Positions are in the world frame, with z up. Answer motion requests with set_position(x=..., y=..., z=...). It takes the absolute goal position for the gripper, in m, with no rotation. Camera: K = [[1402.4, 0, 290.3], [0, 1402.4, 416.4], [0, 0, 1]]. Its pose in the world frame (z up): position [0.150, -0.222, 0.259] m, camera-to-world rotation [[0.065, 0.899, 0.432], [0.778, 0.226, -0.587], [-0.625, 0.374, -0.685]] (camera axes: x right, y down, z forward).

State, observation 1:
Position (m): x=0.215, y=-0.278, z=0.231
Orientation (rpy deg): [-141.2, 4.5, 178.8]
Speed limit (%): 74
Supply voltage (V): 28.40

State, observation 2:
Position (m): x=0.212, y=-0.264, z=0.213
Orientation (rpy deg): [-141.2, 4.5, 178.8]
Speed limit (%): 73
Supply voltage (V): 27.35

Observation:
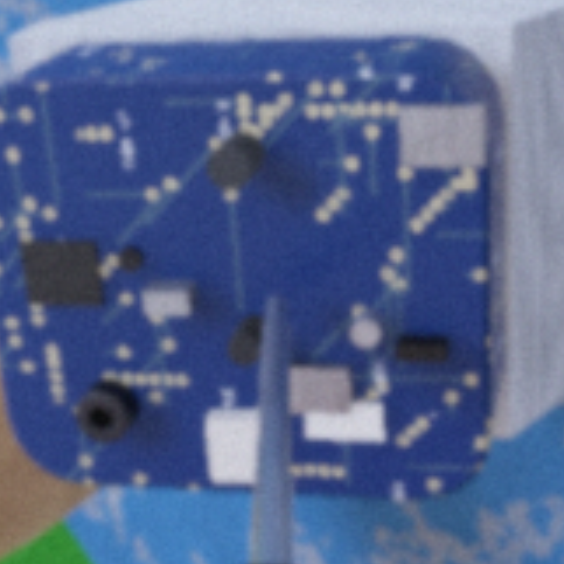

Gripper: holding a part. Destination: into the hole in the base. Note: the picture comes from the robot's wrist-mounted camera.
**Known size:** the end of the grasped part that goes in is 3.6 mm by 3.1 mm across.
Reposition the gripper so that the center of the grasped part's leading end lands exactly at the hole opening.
set_position(x=0.230, y=-0.288, z=0.225)

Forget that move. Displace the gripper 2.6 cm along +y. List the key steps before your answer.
Now at x=0.212, y=-0.264, z=0.213
Move by x=0.000, y=0.026, z=0.000
x: 0.212 + 0.000 = 0.212
y: -0.264 + 0.026 = -0.238
z: 0.213 + 0.000 = 0.213
=> set_position(x=0.212, y=-0.238, z=0.213)

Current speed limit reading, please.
73%
